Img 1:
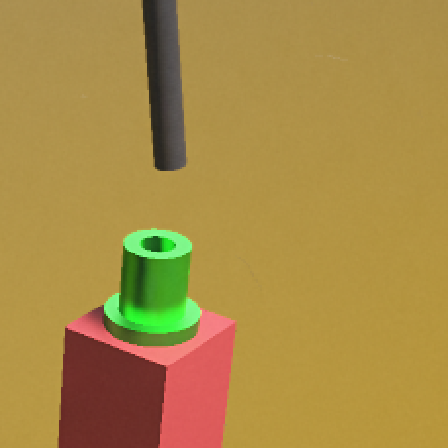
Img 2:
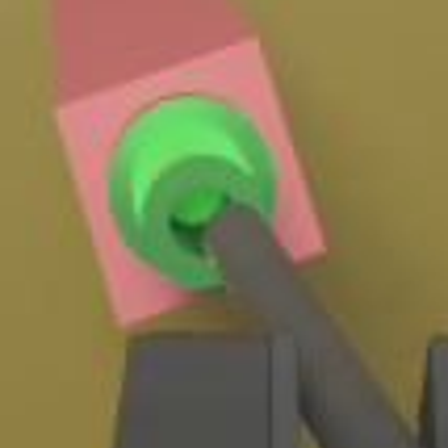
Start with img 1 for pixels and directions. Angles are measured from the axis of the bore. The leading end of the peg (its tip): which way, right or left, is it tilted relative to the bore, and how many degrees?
Right, 8°
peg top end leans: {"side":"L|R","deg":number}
{"side":"L","deg":8}
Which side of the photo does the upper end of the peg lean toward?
The left.
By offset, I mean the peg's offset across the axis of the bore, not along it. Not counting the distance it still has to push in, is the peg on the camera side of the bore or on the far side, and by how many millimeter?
On the camera side, 2 mm.
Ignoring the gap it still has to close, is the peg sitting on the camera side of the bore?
Yes
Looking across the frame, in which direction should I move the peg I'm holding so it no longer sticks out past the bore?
To the left.
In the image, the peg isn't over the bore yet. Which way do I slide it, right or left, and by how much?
Left, 1 mm
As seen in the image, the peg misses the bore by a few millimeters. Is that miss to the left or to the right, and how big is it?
To the right, 1 mm
